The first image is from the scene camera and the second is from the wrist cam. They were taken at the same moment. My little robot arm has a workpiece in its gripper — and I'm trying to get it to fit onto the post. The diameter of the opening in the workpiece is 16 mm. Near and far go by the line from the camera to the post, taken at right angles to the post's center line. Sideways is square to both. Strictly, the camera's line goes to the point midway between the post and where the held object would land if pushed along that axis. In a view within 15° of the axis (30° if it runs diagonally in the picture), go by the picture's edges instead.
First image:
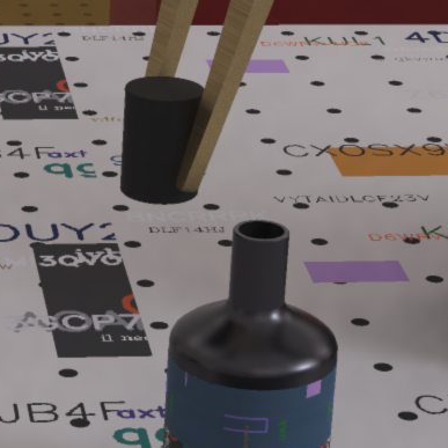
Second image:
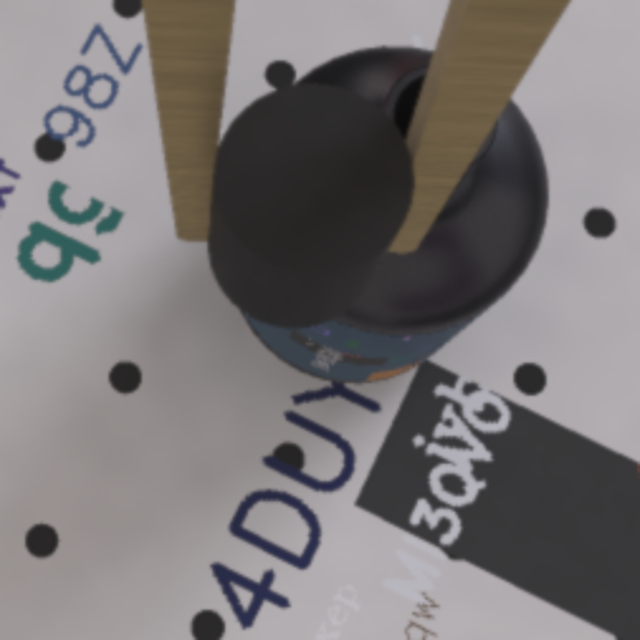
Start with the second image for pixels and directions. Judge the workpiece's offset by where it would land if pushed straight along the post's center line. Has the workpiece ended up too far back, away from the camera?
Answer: No

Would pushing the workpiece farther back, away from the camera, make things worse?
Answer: No

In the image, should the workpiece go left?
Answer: No

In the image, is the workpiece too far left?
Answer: Yes
